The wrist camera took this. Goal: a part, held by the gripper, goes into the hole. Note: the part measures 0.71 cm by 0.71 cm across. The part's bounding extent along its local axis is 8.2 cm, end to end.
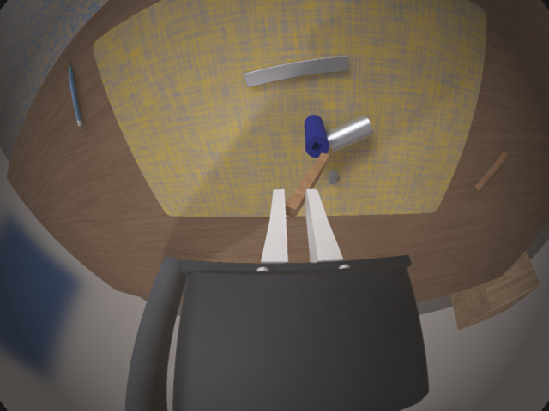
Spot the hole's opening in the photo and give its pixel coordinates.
(316,147)

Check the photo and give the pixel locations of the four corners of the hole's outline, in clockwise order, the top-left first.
(314,142), (322,145), (318,152), (311,148)

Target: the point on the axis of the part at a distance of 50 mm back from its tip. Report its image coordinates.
(307,184)

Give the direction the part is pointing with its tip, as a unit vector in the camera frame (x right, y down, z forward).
[0.43, -0.55, 0.71]

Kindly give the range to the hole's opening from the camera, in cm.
18.3 cm

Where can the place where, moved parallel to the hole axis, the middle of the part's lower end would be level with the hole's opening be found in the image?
(324,155)

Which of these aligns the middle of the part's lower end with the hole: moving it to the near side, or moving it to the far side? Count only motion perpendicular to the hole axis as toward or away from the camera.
Near side

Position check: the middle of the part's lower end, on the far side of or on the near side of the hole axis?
Far side

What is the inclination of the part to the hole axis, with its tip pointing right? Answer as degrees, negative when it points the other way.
17

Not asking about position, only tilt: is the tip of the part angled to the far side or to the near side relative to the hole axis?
Far side

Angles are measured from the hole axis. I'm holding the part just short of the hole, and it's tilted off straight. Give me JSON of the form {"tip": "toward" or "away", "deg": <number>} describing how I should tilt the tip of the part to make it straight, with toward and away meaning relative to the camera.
{"tip": "toward", "deg": 12}

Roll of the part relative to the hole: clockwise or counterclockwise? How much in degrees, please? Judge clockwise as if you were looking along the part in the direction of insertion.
Unclear from this view: probably between 3° counterclockwise and 36° counterclockwise. A closer look or another angle would help.
